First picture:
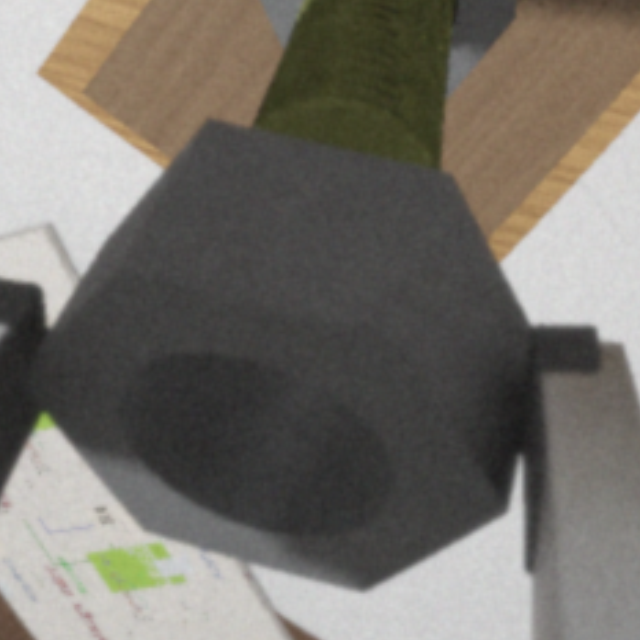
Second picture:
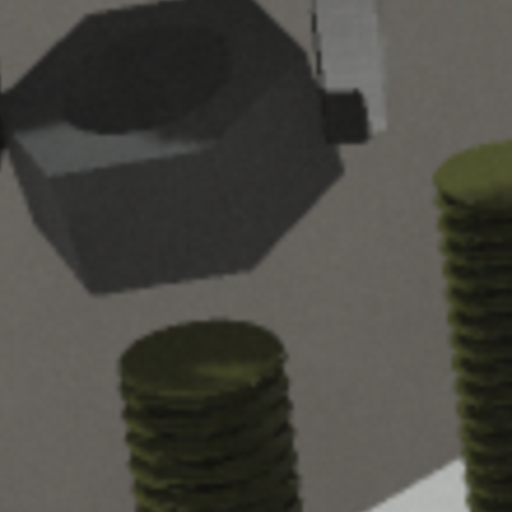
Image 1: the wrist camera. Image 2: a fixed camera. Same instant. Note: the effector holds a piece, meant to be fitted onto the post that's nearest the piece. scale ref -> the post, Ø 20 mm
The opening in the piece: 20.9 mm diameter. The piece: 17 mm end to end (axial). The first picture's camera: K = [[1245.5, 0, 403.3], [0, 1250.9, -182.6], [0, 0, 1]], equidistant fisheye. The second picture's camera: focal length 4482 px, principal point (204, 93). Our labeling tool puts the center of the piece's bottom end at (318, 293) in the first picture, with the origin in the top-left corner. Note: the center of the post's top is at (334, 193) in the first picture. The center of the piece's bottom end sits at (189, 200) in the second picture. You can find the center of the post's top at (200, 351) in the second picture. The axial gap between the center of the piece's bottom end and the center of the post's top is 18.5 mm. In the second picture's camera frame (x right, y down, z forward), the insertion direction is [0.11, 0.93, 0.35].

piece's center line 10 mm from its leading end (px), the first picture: (281, 382)
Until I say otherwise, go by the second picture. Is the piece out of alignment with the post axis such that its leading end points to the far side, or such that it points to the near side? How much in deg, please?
12 deg to the far side
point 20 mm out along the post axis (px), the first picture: (306, 309)
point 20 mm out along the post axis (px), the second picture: (180, 190)
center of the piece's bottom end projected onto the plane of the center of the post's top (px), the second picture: (207, 349)
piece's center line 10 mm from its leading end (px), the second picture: (164, 129)
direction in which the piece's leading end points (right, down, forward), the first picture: [0.22, -0.39, 0.89]
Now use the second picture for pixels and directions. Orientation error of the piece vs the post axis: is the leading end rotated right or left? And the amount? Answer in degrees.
10 deg right
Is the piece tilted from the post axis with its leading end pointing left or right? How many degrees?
10 deg right
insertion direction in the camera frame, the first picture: [0.06, -0.19, 0.98]
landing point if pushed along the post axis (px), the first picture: (343, 188)
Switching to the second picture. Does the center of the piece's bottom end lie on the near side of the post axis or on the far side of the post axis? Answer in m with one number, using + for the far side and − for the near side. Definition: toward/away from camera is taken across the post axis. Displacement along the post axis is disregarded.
0.001
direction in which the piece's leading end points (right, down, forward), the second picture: [0.28, 0.81, 0.52]
